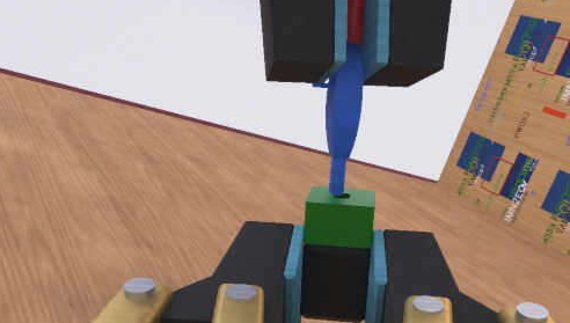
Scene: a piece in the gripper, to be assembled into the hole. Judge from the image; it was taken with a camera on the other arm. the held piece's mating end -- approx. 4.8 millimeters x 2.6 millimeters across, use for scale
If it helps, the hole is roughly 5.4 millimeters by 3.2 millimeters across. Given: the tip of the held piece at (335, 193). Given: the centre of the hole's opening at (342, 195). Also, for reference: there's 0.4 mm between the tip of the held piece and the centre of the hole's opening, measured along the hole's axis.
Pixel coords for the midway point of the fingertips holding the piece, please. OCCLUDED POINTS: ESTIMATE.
(348, 75)

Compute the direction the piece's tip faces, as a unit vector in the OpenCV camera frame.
[-0.08, 0.96, 0.27]

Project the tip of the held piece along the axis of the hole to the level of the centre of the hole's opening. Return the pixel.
(335, 195)

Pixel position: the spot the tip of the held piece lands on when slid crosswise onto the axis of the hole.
(342, 193)

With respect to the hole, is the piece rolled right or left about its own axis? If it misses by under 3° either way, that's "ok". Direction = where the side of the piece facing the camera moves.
right

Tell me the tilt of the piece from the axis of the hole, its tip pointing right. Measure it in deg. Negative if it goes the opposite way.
-1

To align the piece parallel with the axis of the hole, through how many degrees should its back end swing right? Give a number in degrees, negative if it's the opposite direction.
-1
